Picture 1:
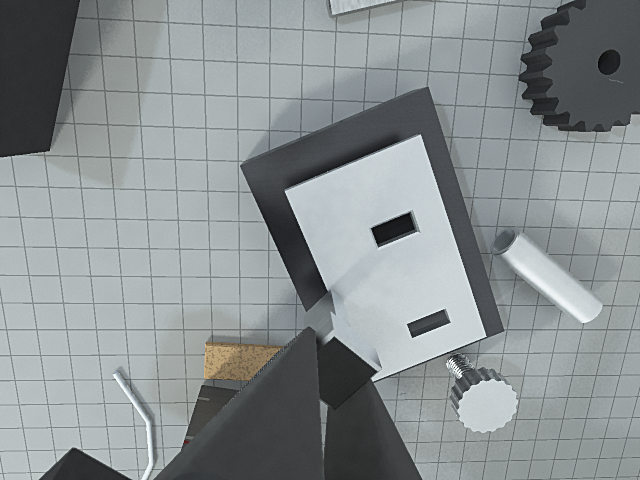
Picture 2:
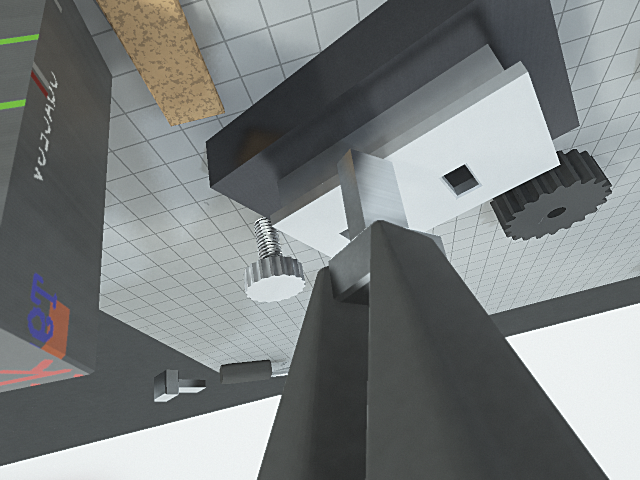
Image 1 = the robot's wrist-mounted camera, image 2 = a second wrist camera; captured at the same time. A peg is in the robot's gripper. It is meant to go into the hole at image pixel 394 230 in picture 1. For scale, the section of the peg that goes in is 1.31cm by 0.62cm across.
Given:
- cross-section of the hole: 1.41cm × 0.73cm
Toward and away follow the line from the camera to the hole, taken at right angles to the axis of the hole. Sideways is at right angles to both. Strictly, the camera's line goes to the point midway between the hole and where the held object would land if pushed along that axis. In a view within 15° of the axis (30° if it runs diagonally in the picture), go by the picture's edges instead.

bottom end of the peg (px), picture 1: (323, 307)
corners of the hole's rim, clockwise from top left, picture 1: (371, 228), (411, 212), (418, 232), (378, 248)
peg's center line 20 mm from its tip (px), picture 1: (329, 340)
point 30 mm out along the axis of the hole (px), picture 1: (422, 258)
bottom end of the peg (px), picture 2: (364, 162)
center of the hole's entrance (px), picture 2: (461, 182)
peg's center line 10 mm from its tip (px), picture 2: (371, 194)
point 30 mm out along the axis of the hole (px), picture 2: (502, 271)
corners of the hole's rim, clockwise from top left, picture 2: (441, 178), (465, 165), (480, 186), (457, 197)
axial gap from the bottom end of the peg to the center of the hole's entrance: 0.7 mm
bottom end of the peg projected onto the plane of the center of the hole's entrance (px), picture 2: (363, 160)
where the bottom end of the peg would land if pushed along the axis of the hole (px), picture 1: (323, 306)
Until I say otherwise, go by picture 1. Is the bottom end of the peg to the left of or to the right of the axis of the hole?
left
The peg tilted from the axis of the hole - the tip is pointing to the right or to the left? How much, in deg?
2° right
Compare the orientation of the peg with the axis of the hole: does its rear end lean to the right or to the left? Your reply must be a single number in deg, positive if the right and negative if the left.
-2
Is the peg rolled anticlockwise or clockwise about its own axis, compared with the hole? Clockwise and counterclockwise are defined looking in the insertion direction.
anticlockwise
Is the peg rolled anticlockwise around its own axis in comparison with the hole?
yes
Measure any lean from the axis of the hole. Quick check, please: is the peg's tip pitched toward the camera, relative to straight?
Yes
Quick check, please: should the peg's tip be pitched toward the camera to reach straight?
No
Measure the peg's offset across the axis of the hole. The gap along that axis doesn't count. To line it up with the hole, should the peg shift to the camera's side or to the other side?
the camera's side
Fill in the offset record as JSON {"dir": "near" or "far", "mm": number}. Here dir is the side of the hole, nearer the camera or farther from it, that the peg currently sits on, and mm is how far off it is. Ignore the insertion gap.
{"dir": "far", "mm": 13.4}
